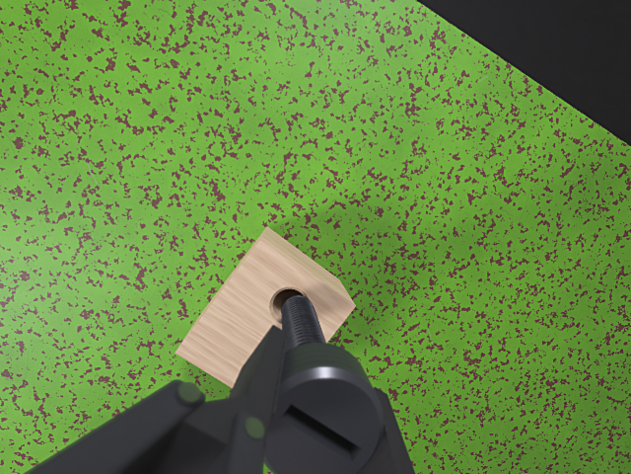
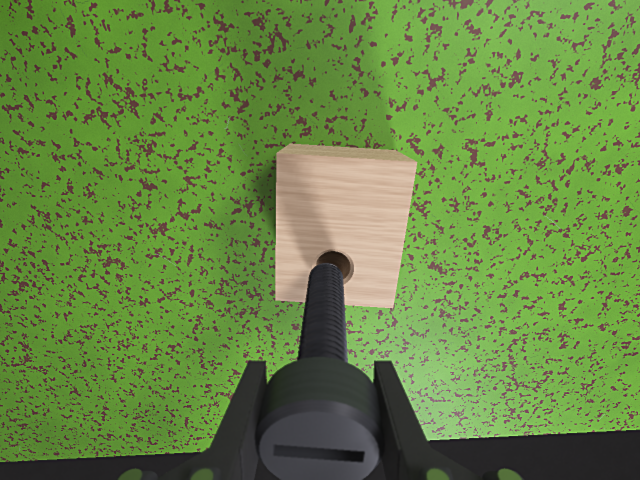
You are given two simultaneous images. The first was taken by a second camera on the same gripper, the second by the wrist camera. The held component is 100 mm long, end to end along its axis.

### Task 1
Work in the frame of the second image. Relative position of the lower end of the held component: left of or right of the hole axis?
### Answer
Left

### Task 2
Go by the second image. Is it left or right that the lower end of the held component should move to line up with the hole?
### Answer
Right

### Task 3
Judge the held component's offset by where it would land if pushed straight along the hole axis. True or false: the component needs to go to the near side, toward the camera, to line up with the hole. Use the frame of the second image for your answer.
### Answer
True

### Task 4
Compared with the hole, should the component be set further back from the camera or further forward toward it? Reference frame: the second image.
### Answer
Further forward

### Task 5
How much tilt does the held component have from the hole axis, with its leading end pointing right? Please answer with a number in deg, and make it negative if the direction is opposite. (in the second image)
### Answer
0

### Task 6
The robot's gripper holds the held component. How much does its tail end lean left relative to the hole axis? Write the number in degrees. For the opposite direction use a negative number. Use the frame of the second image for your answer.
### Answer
0

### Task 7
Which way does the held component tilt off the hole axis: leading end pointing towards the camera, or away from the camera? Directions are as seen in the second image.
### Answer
Towards

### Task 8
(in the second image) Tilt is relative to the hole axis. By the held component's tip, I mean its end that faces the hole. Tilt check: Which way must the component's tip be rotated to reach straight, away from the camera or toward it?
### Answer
The tip must be rotated 2° away from the camera.
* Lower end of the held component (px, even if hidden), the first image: (297, 310)
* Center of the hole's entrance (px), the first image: (289, 306)
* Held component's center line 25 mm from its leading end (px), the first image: (301, 327)
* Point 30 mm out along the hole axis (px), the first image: (290, 327)
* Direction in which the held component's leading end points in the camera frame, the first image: [-0.13, -0.12, 0.98]
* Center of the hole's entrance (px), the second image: (333, 268)
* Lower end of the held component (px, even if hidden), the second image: (325, 277)
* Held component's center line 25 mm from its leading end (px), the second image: (324, 302)
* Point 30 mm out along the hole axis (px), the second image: (333, 295)
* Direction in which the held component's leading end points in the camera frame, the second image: [0.04, -0.40, 0.92]
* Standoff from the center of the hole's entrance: 6.9 mm
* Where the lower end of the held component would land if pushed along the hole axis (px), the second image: (326, 272)
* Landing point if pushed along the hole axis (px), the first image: (297, 306)
